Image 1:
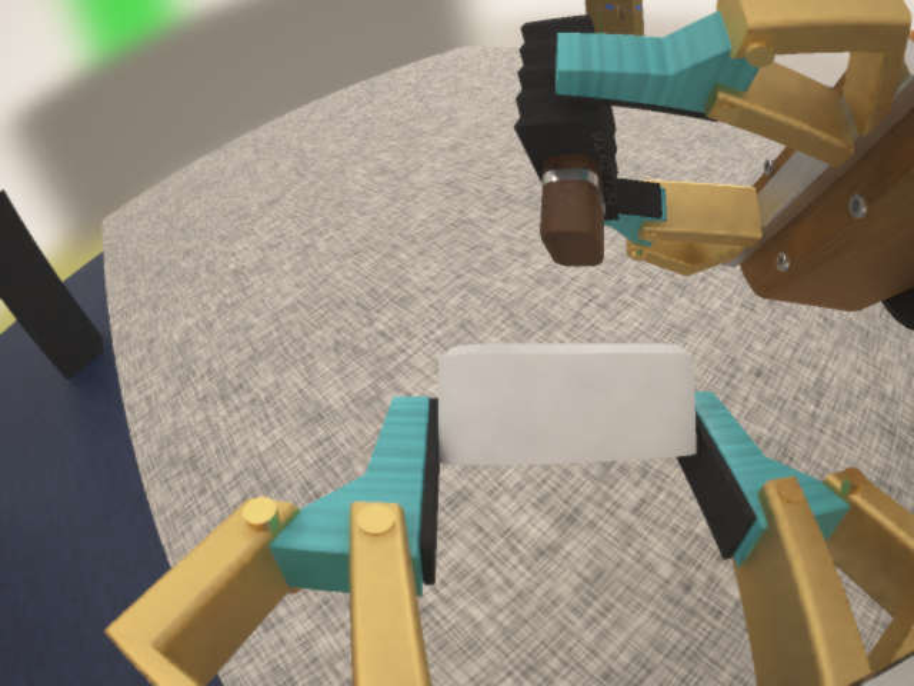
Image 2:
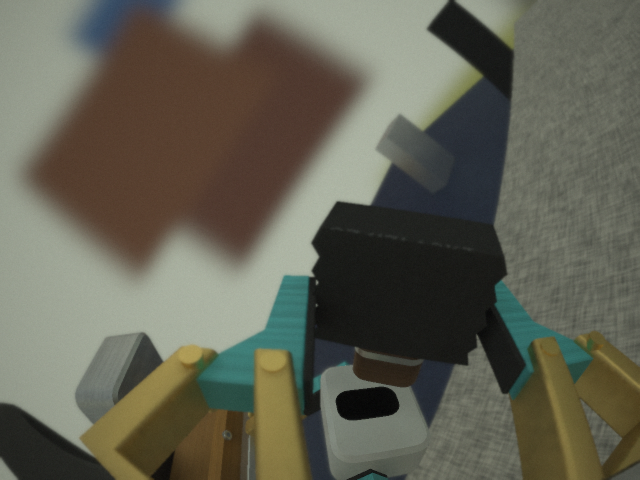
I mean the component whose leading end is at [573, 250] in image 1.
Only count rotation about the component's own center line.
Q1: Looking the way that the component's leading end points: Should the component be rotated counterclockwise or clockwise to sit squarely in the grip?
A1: Counterclockwise

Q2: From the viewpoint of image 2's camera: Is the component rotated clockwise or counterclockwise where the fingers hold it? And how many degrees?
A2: Clockwise, 16°

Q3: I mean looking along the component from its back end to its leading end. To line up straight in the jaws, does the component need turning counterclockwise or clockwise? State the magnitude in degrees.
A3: Counterclockwise, 16°
